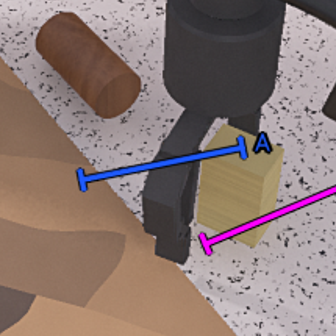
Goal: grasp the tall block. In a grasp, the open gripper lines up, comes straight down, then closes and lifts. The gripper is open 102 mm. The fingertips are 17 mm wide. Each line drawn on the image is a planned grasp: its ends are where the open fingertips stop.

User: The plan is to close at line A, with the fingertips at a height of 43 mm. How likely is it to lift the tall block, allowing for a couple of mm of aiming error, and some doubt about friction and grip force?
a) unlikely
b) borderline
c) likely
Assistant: a
